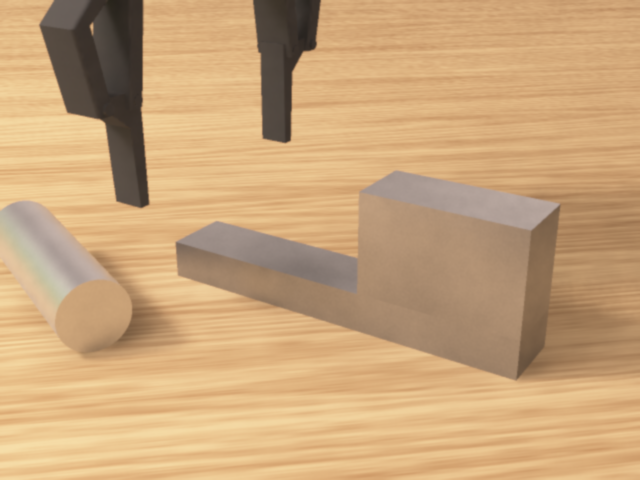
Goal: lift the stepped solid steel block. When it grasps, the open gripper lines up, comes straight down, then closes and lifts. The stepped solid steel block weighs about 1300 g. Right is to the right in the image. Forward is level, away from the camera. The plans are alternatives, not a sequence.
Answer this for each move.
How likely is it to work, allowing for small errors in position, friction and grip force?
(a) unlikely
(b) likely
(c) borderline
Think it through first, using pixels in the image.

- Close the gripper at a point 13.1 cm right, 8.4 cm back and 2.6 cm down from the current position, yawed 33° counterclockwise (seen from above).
Open fingertips: (519, 255) and (579, 377)
Their height above the table: 2.3 cm
Way in: clear.
The fingers overlap it by 3.7 cm from their tips.
They meet a corner or a slope.
That's too steep for friction to hold.
Answer: a

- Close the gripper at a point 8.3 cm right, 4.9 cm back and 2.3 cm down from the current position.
Open fingertips: (347, 309) and (458, 224)
Their height above the table: 2.5 cm
Way in: clear.
The fingers overlap it by 3.5 cm from their tips.
Width at the pads: 2.9 cm
Once gripped, the pads press on it head-on.
Weight: about 1300 g
Center of mass: (400, 271), 0.0 cm horizontally from the middle of where it's gripped
The pads can hold that.
Answer: b

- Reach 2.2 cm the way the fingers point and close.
Open fingertips: (141, 250) and (274, 184)
Their height above the table: 2.6 cm
Way in: clear.
Between the pads: nothing. They close 0.9 cm short of it.
Answer: a

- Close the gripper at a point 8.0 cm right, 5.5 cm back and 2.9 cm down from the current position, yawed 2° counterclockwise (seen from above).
Open fingertips: (343, 333) and (449, 241)
Their height above the table: 1.9 cm
Way in: clear.
The fingers overlap it by 4.1 cm from their tips.
Width at the pads: 2.9 cm
Once gripped, the pads press on it head-on.
Weight: about 1300 g
Center of mass: (400, 271), 0.1 cm horizontally from the middle of where it's gripped
The pads can hold that.
Answer: b

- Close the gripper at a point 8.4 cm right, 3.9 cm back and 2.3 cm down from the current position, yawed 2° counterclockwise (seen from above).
Open fingertips: (352, 296) and (453, 214)
Their height above the table: 2.6 cm
Way in: clear.
The fingers overlap it by 3.4 cm from their tips.
Width at the pads: 2.9 cm
Once gripped, the pads press on it head-on.
Weight: about 1300 g
Center of mass: (400, 271), 0.6 cm horizontally from the middle of where it's gripped
The pads can hold that.
Answer: b

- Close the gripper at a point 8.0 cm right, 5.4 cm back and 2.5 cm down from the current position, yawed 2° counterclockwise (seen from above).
Open fingertips: (342, 322) and (448, 233)
Their height above the table: 2.3 cm
Way in: clear.
The fingers overlap it by 3.7 cm from their tips.
Width at the pads: 2.9 cm
Once gripped, the pads press on it head-on.
Weight: about 1300 g
Center of mass: (400, 271), 0.0 cm horizontally from the middle of where it's gripped
The pads can hold that.
Answer: b
